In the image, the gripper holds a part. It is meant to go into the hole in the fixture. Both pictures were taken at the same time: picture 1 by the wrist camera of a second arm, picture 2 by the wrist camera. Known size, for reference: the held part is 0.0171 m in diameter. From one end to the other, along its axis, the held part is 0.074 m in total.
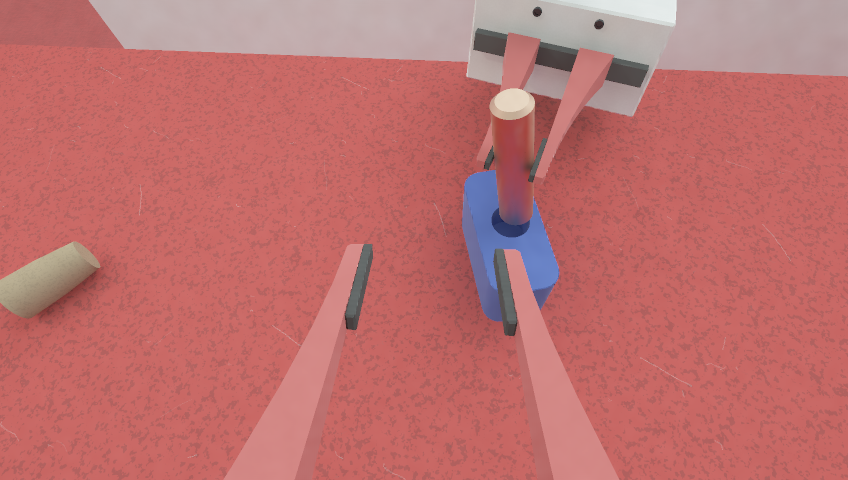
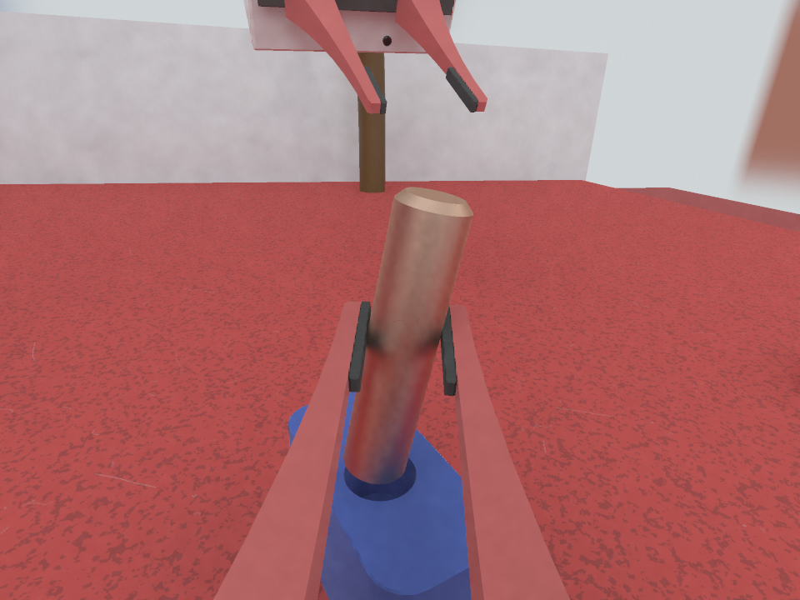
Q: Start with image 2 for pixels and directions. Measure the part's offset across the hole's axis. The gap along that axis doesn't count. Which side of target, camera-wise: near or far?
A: Near.
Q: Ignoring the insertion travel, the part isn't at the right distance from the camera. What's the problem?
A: It's too close to the camera.
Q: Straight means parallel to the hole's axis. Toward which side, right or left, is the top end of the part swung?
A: right
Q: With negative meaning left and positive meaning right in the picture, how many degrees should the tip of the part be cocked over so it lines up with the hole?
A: 10°
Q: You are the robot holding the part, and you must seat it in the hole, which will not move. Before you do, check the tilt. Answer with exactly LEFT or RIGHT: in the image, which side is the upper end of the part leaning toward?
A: RIGHT
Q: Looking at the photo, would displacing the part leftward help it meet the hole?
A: No
